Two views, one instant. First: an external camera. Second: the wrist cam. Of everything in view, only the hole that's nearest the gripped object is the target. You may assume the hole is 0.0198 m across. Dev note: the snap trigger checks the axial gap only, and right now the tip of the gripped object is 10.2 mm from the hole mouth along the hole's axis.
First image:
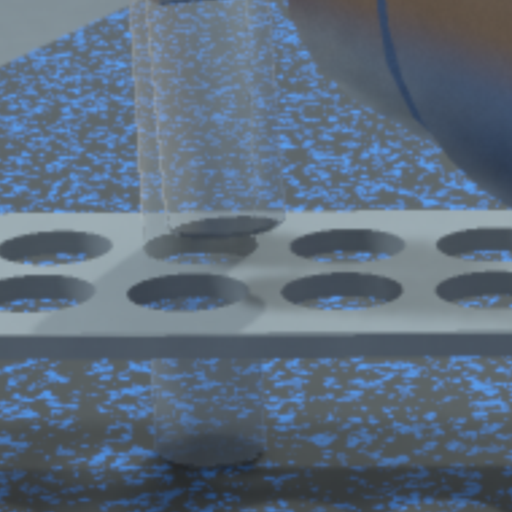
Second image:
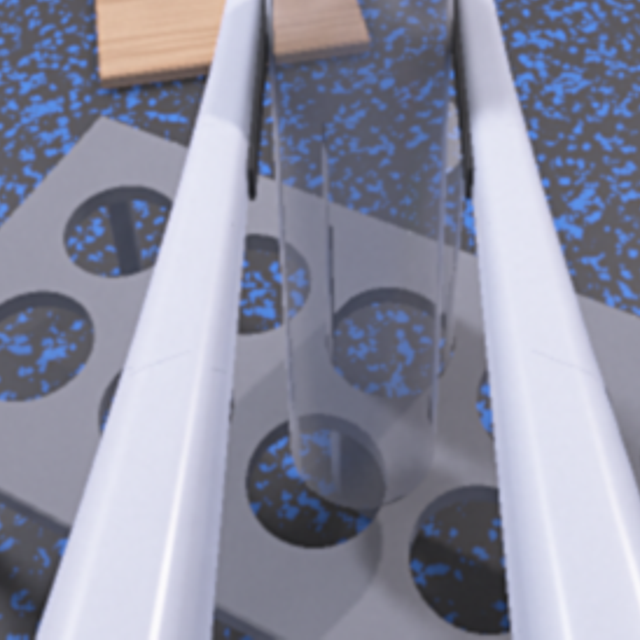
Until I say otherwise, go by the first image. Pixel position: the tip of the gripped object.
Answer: [226, 227]

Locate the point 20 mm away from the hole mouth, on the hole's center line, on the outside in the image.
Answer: [181, 170]

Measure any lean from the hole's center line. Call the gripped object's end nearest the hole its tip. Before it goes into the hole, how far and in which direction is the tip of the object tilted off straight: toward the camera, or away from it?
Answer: 5° toward the camera

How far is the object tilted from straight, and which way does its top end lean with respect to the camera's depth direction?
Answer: 5 degrees, top end away from the camera

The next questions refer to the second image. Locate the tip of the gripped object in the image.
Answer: [363, 447]

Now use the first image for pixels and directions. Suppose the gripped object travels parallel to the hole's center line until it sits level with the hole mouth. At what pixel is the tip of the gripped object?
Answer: [229, 288]

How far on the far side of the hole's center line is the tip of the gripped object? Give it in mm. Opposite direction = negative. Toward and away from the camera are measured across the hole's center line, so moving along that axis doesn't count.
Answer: 1.0

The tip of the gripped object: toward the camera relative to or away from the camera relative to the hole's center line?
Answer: away

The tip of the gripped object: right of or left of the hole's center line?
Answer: right

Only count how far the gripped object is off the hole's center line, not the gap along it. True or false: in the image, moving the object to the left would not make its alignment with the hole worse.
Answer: True

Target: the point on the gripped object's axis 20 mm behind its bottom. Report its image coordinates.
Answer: [215, 101]

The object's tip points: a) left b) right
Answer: b

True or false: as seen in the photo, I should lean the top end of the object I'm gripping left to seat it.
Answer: False

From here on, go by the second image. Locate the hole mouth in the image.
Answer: [316, 478]

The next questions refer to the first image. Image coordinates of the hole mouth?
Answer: [188, 292]

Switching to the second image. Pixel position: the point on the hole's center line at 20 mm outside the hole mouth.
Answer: [312, 395]

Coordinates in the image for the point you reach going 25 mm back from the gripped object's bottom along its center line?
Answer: [362, 316]

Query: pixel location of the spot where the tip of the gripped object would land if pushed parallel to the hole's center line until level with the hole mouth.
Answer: [363, 487]

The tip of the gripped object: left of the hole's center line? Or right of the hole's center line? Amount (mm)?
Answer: 6.5 mm right

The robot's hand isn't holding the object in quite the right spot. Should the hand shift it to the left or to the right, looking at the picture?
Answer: It should shift it to the left.
